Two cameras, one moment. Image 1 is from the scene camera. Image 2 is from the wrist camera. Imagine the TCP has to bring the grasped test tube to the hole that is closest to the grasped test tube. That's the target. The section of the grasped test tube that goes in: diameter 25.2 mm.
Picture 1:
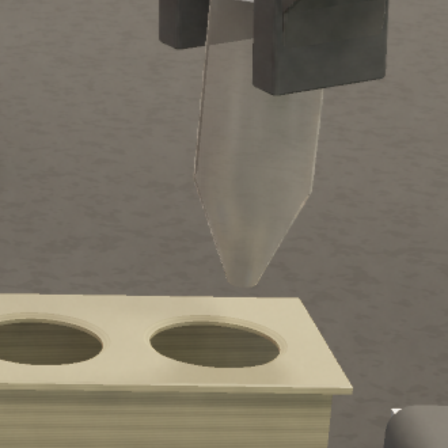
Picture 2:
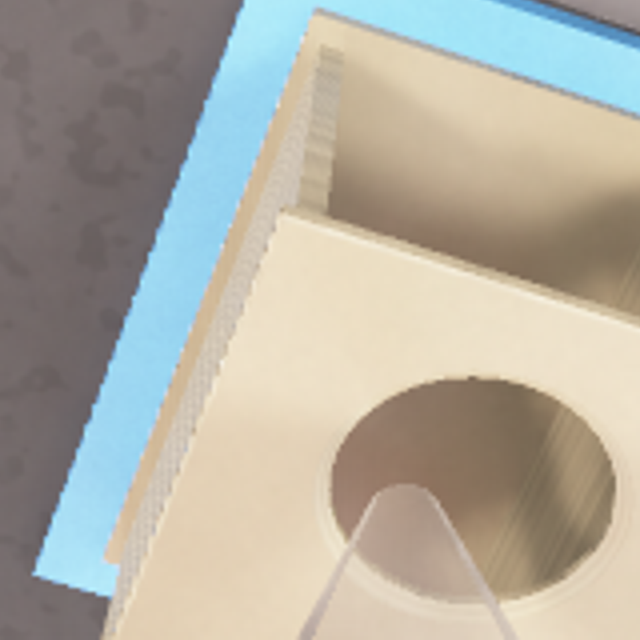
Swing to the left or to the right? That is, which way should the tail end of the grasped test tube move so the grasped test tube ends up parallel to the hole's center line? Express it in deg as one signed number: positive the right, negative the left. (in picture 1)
-1
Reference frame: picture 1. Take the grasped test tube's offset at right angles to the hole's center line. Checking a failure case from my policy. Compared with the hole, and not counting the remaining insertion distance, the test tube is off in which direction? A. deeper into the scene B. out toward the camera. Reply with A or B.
A
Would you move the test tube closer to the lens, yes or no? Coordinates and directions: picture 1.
Yes
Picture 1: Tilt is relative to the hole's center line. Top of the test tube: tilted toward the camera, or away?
Toward
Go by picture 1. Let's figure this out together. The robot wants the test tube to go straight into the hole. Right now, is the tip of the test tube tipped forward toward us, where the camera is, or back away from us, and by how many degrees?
Back away from us, 2 degrees.
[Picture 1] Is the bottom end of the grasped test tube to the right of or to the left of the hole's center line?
Right
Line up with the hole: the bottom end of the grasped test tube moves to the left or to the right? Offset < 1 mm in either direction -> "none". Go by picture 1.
Left
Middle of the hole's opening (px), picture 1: (214, 340)
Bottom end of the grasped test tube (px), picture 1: (242, 282)
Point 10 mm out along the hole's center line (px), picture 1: (218, 296)
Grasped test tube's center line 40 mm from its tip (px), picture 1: (260, 105)
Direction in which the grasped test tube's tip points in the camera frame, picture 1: [-0.04, 0.94, 0.34]
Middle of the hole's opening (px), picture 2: (472, 501)
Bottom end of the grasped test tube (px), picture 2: (404, 512)
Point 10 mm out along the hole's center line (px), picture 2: (475, 596)
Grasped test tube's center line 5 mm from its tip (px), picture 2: (404, 563)
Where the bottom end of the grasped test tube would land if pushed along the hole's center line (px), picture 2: (406, 420)
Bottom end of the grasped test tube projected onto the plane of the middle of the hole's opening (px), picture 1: (238, 325)
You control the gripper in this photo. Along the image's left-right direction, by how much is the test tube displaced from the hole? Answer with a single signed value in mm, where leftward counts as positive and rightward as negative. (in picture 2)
+6.3 mm
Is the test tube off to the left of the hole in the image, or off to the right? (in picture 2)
It's off to the left.
